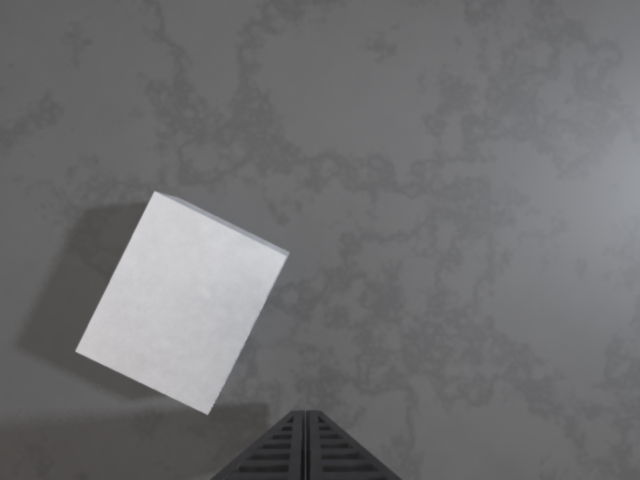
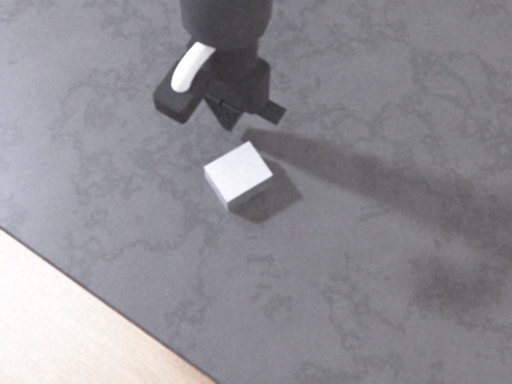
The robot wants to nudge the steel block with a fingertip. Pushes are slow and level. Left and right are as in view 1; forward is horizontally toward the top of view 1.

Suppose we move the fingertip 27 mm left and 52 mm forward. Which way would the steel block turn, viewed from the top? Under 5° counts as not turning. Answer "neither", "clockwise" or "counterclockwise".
counterclockwise

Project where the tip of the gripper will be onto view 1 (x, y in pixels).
(223, 279)

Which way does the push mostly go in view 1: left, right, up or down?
up

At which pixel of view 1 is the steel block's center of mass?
(192, 297)

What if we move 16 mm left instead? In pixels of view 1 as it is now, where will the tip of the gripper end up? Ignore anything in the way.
(256, 437)
